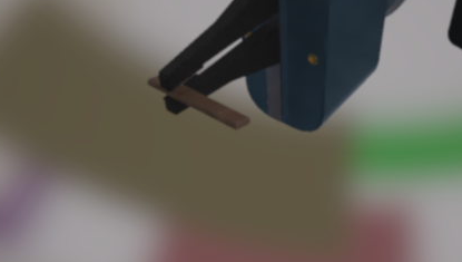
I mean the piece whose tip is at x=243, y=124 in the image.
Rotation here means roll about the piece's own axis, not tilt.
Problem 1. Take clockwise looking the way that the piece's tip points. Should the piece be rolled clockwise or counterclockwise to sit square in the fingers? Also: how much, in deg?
Clockwise, 19.7 degrees
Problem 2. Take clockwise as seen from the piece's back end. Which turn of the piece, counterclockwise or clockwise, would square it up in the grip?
Clockwise
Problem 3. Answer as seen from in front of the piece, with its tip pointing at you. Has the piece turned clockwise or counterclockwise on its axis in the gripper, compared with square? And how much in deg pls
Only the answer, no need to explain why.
Clockwise, 19.7 degrees
